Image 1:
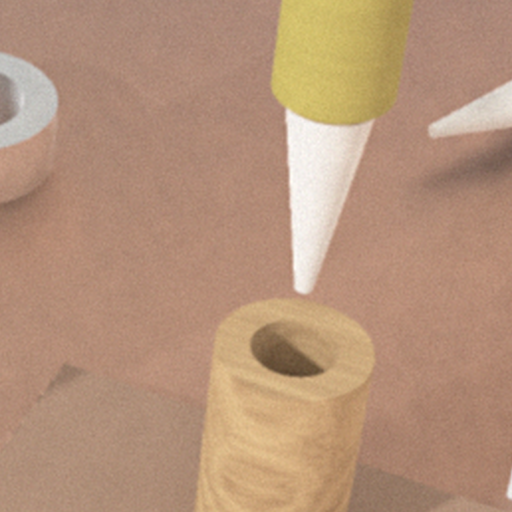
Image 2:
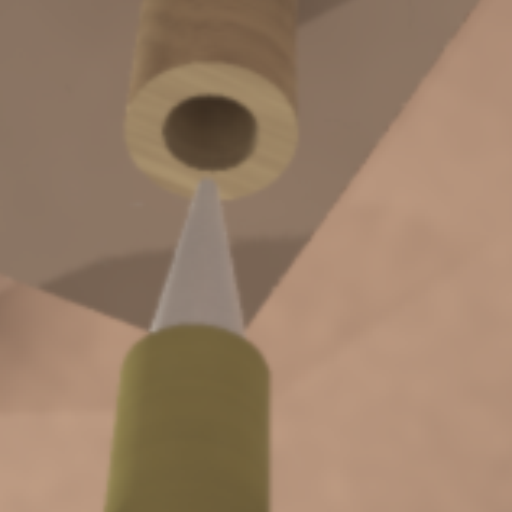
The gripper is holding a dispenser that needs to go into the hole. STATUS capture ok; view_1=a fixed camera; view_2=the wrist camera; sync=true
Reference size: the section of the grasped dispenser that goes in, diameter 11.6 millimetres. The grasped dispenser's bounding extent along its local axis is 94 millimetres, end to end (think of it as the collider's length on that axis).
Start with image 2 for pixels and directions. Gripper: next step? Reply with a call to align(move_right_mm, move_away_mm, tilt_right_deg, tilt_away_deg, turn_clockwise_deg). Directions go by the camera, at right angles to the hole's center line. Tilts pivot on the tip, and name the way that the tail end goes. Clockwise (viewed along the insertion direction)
align(0.0, 0.0, 0, 0, 0)
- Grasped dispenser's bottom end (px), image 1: (303, 287)
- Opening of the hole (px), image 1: (294, 348)
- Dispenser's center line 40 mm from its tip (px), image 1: (343, 28)
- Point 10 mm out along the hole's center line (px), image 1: (303, 291)
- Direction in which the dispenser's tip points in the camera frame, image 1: [-0.01, 0.76, 0.65]
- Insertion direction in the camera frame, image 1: [-0.01, 0.76, 0.65]
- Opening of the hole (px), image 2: (211, 133)
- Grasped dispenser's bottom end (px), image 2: (207, 186)
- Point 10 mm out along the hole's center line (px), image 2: (207, 183)
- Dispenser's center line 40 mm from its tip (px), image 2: (191, 442)
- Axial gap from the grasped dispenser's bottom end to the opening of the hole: 10.5 mm
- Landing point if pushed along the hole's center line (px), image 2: (211, 133)
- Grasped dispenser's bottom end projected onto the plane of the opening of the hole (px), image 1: (294, 348)
